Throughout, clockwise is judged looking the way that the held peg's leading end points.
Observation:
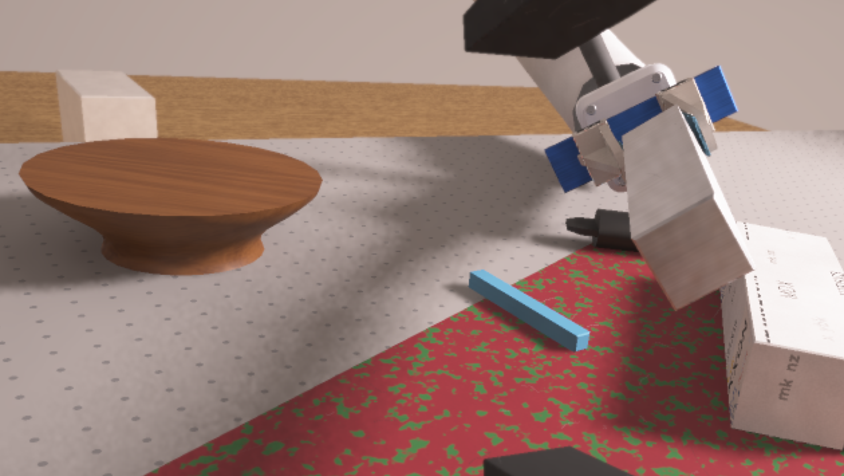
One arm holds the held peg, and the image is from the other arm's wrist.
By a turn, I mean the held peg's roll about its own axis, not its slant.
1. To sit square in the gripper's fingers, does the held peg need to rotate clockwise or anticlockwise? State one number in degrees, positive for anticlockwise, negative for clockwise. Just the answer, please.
6

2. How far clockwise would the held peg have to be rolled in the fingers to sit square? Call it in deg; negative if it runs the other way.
-6
